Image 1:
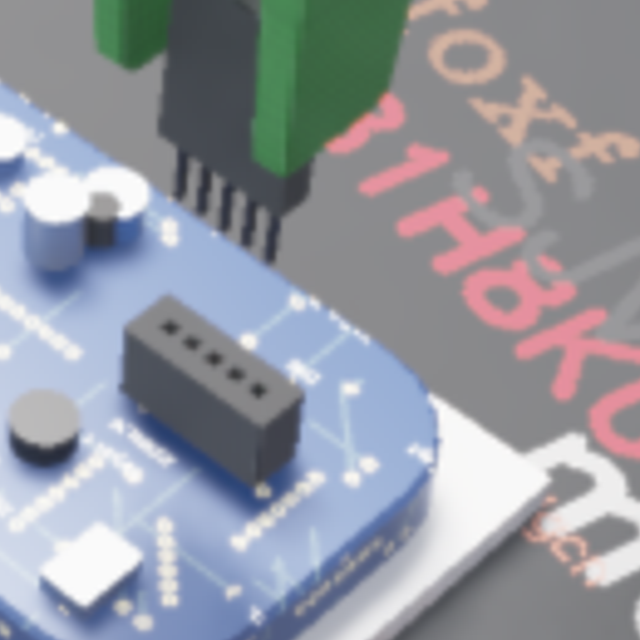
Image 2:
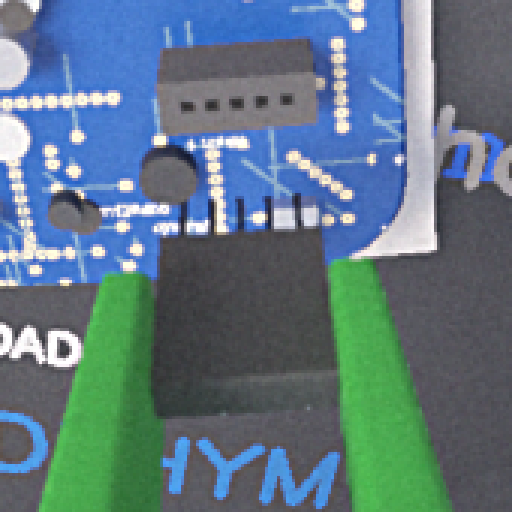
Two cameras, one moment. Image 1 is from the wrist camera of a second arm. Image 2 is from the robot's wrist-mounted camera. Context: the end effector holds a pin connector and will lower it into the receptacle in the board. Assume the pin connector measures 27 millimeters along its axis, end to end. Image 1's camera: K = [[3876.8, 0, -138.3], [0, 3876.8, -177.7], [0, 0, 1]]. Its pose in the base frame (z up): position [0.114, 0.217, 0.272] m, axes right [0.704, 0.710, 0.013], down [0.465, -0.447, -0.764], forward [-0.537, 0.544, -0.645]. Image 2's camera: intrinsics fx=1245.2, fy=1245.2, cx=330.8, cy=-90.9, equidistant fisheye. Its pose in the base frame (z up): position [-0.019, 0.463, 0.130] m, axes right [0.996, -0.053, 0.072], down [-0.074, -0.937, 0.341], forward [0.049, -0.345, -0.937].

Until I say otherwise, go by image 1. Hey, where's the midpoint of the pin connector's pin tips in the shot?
(223,229)

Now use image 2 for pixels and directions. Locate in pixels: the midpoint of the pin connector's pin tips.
(240,200)

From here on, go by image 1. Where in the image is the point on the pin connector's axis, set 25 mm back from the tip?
(251,11)

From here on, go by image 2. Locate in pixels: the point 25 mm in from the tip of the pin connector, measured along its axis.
(246,381)

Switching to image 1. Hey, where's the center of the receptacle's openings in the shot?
(214,358)

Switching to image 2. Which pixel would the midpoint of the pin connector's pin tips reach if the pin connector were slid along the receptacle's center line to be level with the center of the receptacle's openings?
(238,110)

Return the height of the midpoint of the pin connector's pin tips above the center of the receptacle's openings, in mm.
16.8 mm

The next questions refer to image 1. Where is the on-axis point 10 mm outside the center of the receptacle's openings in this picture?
(222,279)

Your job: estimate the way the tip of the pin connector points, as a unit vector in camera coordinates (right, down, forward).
[-0.03, 0.77, 0.64]

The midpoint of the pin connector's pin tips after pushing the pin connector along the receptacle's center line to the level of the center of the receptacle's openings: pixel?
(209,363)

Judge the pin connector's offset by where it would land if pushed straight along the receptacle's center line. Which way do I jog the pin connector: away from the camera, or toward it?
away

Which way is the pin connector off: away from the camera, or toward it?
toward

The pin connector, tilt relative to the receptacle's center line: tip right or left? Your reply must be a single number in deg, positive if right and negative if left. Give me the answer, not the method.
-1

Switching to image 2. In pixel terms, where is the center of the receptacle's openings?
(237,104)

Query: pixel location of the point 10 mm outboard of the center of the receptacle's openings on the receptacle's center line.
(237,155)

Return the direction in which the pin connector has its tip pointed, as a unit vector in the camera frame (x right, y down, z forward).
[-0.08, -0.33, 0.94]

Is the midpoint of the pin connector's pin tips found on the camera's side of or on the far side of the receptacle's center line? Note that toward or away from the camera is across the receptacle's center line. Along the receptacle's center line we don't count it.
Far side

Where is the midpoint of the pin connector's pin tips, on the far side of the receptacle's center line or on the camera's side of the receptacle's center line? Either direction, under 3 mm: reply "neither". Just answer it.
neither
